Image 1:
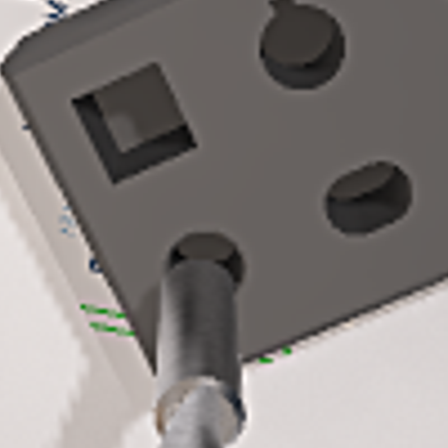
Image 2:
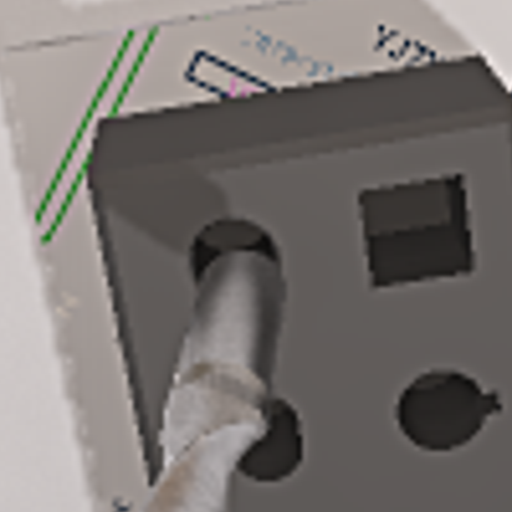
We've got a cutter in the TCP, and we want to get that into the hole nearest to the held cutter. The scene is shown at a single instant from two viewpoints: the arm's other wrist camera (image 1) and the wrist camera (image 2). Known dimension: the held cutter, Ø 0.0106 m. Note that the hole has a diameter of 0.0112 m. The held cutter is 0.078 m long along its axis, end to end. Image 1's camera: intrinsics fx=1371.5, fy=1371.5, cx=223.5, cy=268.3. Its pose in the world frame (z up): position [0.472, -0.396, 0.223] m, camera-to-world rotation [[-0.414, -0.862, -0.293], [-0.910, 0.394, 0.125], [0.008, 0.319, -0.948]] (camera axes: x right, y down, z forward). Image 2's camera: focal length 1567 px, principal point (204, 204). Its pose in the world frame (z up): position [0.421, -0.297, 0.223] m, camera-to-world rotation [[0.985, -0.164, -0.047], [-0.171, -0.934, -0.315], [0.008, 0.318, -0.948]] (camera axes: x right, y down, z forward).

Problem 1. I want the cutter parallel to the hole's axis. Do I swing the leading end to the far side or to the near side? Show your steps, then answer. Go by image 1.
If it were straight, the cutter would be seen about 20° from end-on
It's seen about 25° from end-on
Its rear end leans 25 - 20 = 5° to the far side, so its leading end points to the near side
Answer: far side
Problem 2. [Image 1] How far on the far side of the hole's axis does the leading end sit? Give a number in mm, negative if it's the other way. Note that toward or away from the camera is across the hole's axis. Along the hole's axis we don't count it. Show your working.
Image 1: leading end at (197, 290), hole at (205, 270)
Image 2: leading end at (243, 287), hole at (233, 262)
Let g be the gap along the axis, d the offset away from image 1's camera, and s the offset to the right in image 1
s ≈ -1.1 mm
In image 1 it looks 2.9 mm out along the axis: 0.32 g + 0.95 d + 0.01 s = 2.9
In image 2 it looks 3.2 mm out along the axis: 0.35 g - 0.33 d + 0.88 s = 3.2
Solving: g = 11.2 mm, d = -0.7 mm
Answer: -0.7
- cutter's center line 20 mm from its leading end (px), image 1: (198, 359)
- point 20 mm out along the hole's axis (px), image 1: (204, 318)
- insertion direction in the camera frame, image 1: [-0.01, -0.32, 0.95]
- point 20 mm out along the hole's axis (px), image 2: (238, 322)
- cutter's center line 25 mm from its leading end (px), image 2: (226, 370)
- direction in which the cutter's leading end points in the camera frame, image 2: [0.10, -0.31, 0.95]
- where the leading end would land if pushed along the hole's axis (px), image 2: (241, 256)
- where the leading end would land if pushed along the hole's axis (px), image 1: (198, 265)
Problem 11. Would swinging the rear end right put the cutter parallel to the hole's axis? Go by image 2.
yes
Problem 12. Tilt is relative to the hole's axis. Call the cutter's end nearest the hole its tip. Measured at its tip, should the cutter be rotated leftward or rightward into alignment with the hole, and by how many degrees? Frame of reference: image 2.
Leftward, 6°
